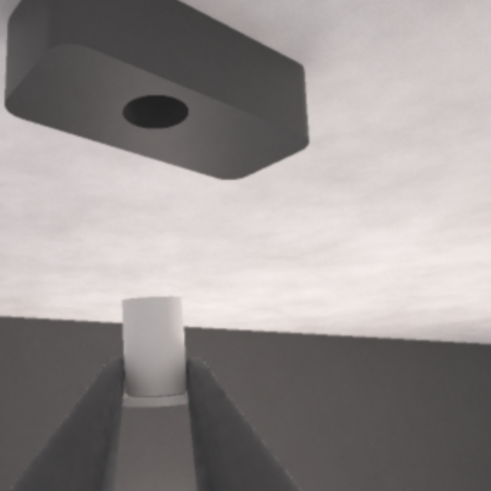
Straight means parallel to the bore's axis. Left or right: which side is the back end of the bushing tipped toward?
Right
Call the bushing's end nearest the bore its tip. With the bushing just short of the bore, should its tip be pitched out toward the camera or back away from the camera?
Back away from the camera
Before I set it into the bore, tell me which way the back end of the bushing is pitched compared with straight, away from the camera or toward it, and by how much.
Away from the camera by 8°
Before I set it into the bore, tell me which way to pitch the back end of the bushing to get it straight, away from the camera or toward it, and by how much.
Toward the camera by 8°
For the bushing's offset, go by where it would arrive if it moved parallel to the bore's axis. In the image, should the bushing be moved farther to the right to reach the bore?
Yes
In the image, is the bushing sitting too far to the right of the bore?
No
